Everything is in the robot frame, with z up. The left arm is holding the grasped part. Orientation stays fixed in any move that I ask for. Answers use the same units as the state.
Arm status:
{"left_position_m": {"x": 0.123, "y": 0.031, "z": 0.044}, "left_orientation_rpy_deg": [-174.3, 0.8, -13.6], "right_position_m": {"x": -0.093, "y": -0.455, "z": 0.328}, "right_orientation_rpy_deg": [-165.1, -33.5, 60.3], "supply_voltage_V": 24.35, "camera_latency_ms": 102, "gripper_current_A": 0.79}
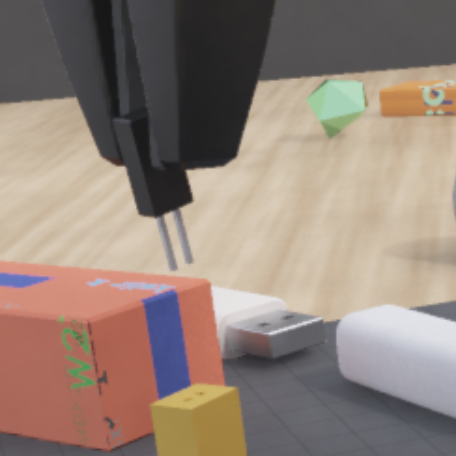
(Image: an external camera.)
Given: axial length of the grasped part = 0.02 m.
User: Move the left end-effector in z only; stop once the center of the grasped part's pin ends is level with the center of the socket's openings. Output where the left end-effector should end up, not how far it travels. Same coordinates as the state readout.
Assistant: {"x": 0.123, "y": 0.031, "z": 0.027}

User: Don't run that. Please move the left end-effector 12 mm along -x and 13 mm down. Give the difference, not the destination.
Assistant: {"x": -0.012, "y": 0.000, "z": -0.013}
